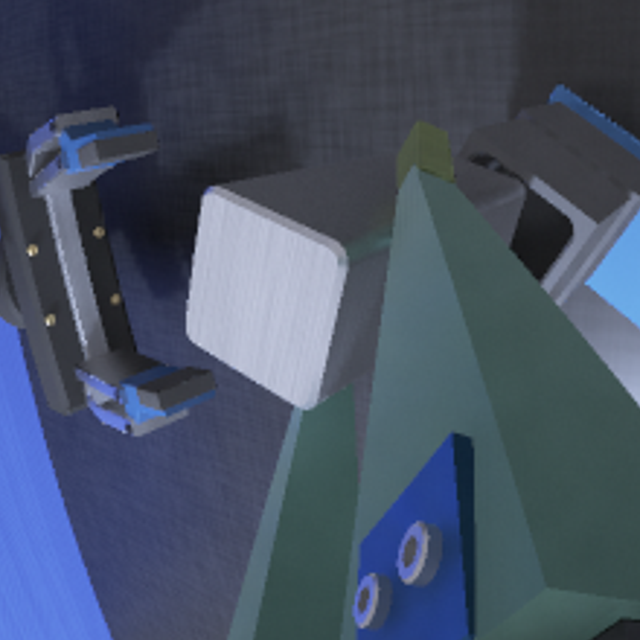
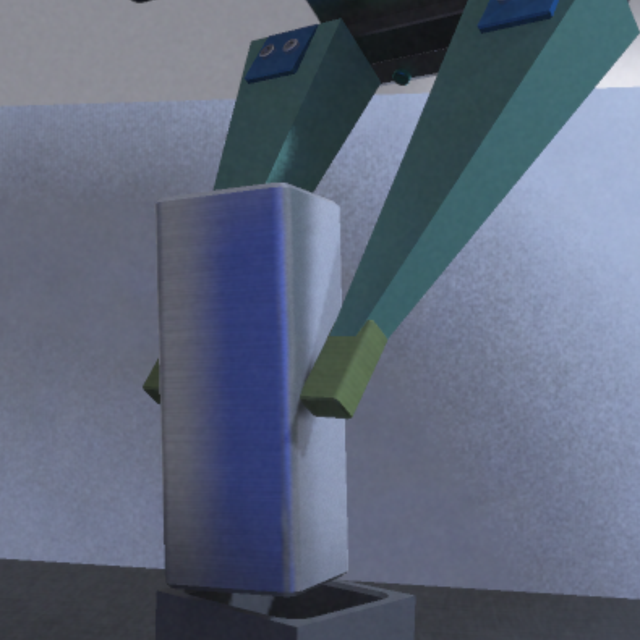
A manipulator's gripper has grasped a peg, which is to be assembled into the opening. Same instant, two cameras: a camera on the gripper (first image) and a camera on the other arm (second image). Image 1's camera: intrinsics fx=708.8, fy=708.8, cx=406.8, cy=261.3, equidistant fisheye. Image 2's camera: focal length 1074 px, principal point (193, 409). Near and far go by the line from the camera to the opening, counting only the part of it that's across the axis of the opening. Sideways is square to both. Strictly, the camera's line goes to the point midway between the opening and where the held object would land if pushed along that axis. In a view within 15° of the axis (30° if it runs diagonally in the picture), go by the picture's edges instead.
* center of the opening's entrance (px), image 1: (494, 236)
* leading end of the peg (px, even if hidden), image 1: (459, 218)
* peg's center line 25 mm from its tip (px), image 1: (414, 236)
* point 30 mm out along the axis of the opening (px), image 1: (441, 266)
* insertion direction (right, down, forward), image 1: [0.51, -0.26, 0.82]
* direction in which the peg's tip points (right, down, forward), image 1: [0.48, -0.21, 0.85]
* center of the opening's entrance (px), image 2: (285, 593)
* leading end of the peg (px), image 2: (258, 581)
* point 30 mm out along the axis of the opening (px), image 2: (288, 458)
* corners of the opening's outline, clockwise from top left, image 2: (179, 590), (278, 570), (392, 595), (294, 620)
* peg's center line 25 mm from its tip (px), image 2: (255, 464)
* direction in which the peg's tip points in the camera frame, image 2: [0.03, 1.00, 0.01]
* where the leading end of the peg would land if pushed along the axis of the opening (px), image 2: (258, 600)
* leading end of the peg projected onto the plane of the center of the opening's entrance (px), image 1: (466, 215)

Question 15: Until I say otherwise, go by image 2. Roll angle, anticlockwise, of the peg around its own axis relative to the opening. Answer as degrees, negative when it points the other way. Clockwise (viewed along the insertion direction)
16

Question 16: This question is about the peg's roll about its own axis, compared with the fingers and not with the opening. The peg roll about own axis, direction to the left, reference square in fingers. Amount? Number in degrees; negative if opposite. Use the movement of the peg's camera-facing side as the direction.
-16

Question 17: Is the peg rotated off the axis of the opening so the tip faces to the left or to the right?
right

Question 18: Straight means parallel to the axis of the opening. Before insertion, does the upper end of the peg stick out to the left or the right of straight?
left

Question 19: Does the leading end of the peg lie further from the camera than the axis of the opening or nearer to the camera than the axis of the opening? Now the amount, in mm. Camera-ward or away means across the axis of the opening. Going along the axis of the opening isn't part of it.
8 mm nearer

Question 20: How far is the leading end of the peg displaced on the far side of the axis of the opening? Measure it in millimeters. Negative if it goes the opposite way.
-8

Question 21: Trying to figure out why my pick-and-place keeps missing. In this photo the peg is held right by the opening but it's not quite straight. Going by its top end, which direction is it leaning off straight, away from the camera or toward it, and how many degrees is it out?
Away from the camera, 3°

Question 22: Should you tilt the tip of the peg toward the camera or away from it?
away

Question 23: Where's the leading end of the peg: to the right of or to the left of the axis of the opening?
left

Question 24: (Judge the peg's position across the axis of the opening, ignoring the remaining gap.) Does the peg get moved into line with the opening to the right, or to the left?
right

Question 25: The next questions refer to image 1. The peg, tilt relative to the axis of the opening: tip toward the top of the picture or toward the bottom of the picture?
down

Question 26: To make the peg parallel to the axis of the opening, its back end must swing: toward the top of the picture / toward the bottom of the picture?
down

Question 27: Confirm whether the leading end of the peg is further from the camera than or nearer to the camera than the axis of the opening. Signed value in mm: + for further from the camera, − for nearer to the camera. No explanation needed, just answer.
5
